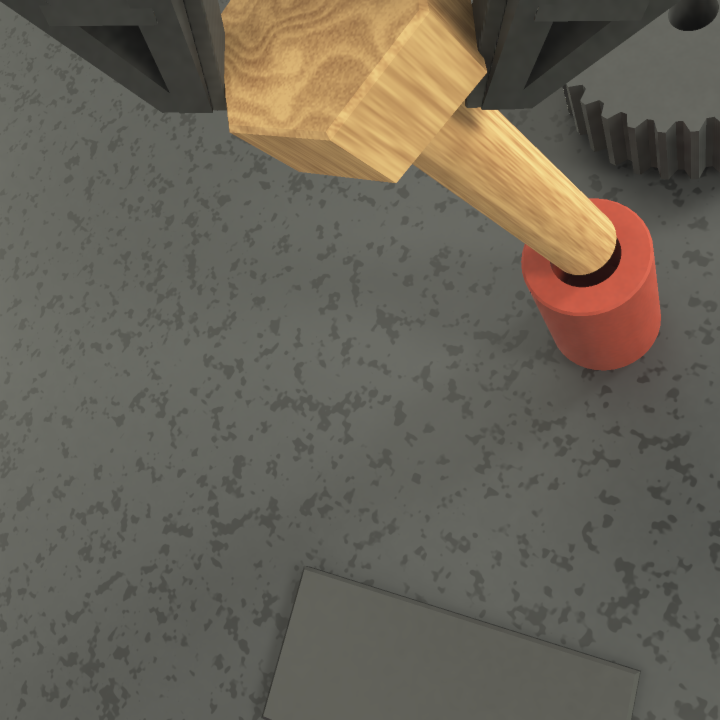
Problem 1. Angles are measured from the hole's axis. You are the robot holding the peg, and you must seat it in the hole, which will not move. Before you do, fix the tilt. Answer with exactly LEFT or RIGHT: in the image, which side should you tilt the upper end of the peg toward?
RIGHT

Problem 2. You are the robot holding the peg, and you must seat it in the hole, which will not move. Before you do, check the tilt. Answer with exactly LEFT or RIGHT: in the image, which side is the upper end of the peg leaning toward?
LEFT

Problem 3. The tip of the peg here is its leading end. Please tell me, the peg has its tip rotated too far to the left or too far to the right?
Too far to the right.

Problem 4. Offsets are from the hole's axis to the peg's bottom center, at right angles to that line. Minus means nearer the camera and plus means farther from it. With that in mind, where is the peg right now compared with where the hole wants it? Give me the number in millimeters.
+1.4 mm

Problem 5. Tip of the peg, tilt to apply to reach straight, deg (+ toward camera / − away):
4°
